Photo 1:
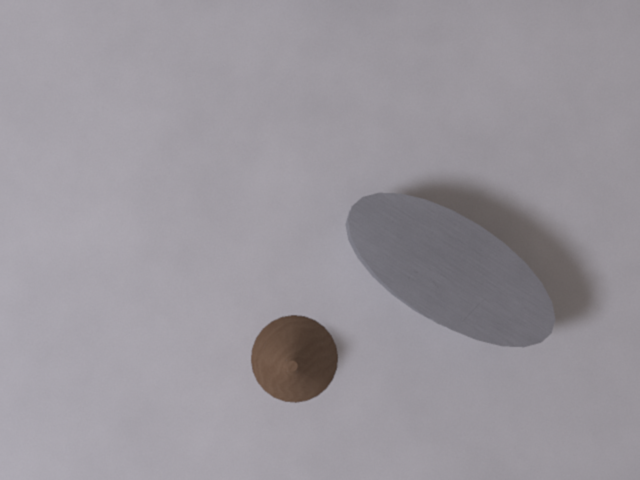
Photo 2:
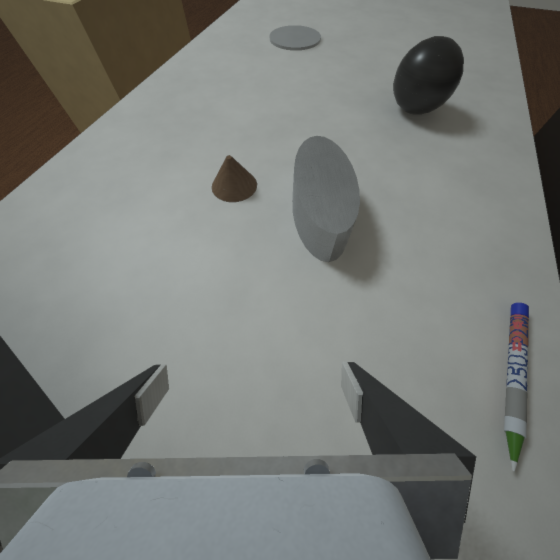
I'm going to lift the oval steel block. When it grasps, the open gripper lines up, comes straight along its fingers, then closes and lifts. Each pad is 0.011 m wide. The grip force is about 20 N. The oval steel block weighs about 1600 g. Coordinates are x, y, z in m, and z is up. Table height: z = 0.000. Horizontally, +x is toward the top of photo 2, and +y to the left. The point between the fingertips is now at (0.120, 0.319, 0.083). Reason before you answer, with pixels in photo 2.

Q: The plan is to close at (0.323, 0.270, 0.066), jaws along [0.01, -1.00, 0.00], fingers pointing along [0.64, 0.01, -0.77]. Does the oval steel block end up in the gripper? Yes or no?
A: Open fingertips: (284, 122) and (368, 121)
Their height above the table: 0.066 m
Way in: clear.
Between the pads: nothing. They close 0.030 m short of it.
Answer: No
